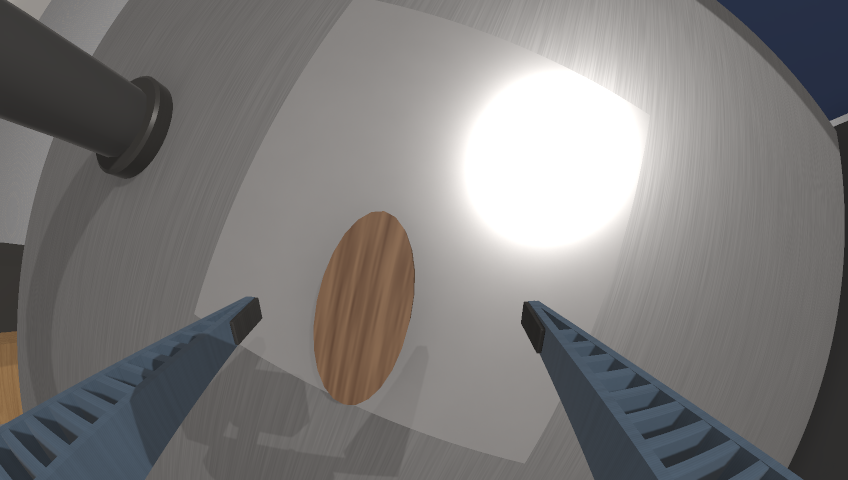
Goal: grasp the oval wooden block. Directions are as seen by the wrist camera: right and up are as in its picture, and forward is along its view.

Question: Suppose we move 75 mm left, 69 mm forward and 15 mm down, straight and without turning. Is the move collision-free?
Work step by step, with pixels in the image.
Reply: Path of the gripper's tip: [385, 313] to [273, 307]
Height above the table: 82 mm to 12 mm
After 89 mm, a finger hits the oval wooden block at [367, 319].
Answer: No.
